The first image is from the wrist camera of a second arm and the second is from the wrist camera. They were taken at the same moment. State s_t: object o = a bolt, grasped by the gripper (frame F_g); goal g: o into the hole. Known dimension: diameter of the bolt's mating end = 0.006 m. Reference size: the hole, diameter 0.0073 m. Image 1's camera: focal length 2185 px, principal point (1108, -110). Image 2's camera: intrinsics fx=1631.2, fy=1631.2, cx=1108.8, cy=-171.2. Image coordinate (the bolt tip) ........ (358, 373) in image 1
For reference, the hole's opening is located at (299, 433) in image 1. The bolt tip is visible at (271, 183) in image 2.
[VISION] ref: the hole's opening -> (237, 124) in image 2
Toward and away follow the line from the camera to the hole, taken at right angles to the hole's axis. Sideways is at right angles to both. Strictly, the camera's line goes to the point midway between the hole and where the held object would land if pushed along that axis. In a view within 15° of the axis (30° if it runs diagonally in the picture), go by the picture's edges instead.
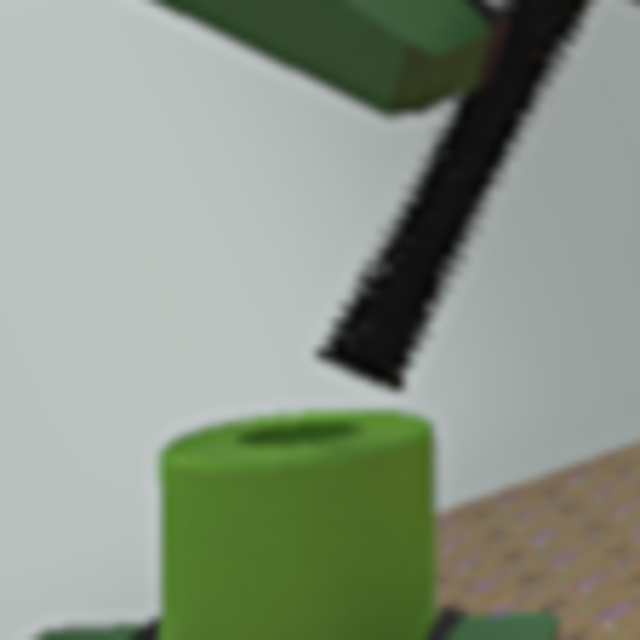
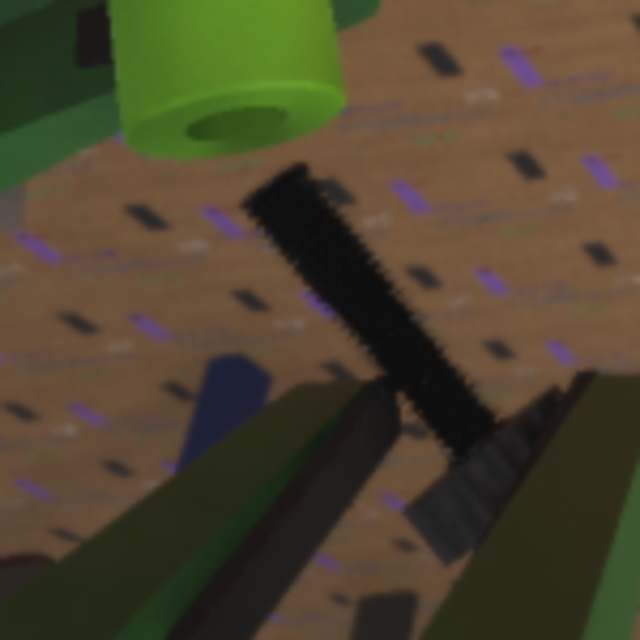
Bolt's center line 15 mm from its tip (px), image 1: (476, 141)
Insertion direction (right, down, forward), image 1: [0.02, 1.00, -0.04]
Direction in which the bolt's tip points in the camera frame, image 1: [-0.40, 0.89, -0.23]
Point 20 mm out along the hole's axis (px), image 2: (270, 377)
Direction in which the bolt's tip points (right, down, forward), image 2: [-0.62, -0.78, 0.01]
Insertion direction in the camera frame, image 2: [-0.32, -0.88, 0.36]
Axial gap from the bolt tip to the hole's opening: 3.9 mm
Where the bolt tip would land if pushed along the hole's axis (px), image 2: (265, 138)
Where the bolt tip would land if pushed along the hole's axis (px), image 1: (358, 440)
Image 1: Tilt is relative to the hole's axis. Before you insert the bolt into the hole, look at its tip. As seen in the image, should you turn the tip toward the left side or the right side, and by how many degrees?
The right side, 28 degrees
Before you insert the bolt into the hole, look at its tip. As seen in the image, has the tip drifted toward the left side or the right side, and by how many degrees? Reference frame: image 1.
The left side, 28 degrees
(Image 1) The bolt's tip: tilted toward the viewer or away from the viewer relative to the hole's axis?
Toward
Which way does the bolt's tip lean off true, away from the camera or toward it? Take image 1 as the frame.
Toward
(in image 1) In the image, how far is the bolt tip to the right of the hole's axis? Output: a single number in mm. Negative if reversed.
3.3
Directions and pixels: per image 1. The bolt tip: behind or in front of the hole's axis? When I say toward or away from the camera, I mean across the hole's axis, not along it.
In front
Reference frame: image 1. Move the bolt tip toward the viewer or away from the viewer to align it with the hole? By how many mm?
3.7 mm away
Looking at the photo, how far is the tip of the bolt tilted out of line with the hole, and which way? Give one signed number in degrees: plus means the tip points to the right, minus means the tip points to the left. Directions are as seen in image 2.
-27°
